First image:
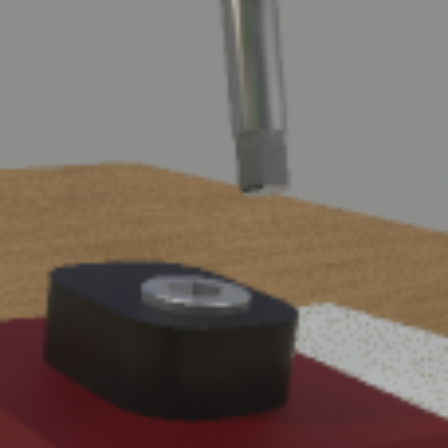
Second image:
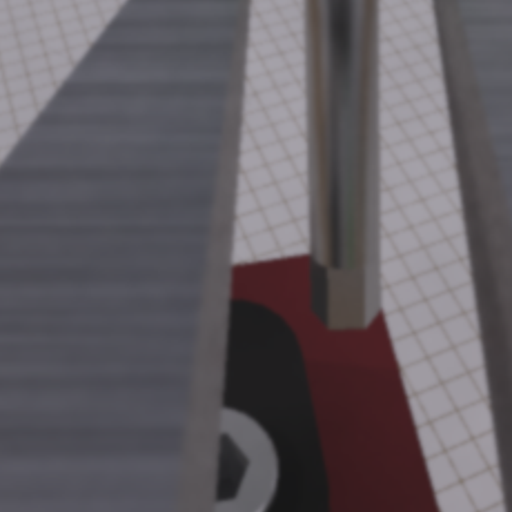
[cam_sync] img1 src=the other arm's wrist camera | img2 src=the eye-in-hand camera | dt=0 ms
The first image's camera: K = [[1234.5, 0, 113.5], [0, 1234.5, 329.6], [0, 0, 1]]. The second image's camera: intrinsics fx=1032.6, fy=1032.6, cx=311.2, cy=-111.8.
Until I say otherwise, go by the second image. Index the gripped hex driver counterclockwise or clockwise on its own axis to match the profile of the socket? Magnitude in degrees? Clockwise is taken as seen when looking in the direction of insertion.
counterclockwise, 11 degrees
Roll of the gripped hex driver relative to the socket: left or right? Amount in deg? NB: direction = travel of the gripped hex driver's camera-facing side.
left, 11 degrees
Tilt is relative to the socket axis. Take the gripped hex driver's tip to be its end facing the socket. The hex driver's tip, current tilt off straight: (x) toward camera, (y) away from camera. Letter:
x
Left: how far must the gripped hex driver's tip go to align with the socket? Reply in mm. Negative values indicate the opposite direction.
18.8
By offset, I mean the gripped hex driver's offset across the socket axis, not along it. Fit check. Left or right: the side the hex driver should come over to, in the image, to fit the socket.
Left
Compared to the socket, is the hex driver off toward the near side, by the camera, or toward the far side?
Toward the far side, 13.8 mm.
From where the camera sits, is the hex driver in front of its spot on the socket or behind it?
behind
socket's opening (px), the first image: [196, 289]
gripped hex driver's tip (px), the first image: [265, 192]
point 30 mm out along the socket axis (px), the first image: [215, 102]
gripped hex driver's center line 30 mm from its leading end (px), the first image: [250, 24]
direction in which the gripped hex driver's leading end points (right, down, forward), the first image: [0.08, 1.00, -0.05]
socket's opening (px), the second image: [211, 468]
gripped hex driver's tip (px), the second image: [346, 313]
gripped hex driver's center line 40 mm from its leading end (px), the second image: [341, 44]
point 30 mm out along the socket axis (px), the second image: [201, 335]
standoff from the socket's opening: 13.5 mm
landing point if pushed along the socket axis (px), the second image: [343, 369]
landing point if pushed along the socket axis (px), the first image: [256, 267]
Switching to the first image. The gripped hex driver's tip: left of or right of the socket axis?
right
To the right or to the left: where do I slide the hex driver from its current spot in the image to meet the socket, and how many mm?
To the left, 9.7 mm
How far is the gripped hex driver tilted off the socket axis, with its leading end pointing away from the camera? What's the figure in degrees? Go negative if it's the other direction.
-18
